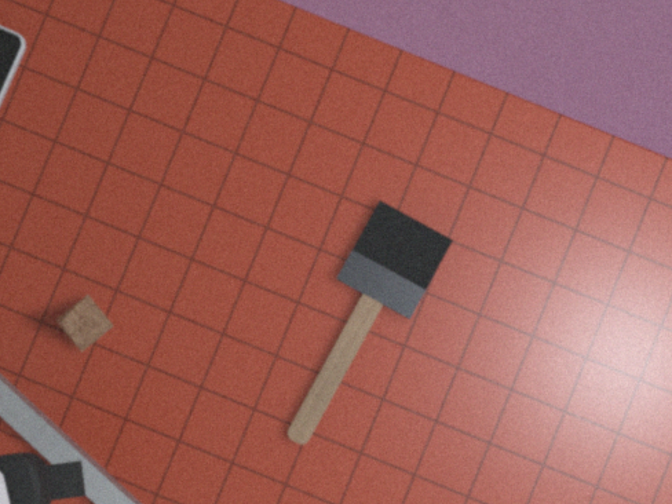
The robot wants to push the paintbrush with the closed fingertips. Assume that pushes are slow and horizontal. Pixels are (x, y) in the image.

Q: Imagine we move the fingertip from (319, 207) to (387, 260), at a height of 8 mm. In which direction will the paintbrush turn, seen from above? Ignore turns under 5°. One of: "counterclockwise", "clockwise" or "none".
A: clockwise
